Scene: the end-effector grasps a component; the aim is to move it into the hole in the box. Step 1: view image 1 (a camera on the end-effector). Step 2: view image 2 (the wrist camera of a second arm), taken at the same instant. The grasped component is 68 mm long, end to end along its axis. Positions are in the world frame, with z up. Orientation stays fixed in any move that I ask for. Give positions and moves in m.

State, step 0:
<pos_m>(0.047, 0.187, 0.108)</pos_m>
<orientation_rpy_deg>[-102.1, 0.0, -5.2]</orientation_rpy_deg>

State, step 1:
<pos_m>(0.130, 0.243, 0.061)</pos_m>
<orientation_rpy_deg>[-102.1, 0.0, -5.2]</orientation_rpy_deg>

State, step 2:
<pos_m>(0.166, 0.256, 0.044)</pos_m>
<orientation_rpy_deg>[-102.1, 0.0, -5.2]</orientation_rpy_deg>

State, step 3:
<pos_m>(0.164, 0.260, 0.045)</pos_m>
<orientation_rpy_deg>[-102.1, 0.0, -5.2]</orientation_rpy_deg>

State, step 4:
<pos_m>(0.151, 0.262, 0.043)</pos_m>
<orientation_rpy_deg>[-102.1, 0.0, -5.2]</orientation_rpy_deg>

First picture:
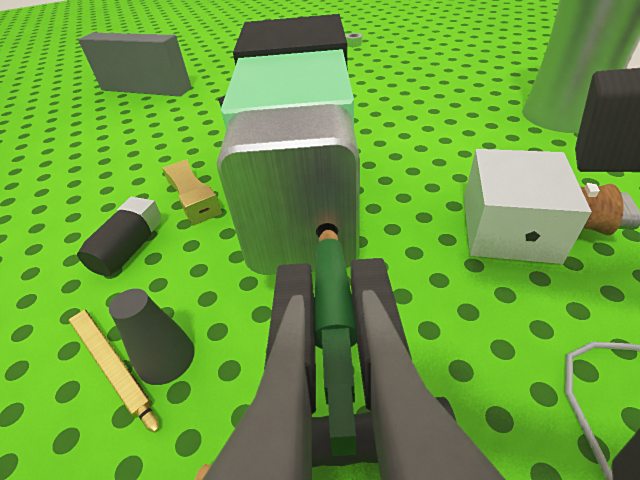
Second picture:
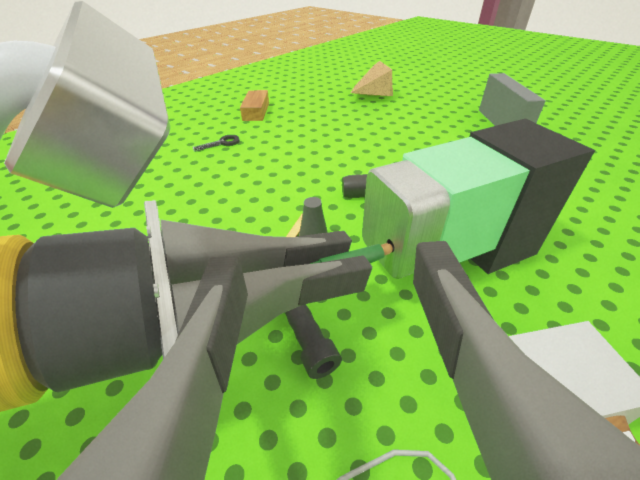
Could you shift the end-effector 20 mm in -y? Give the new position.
(0.151, 0.242, 0.043)
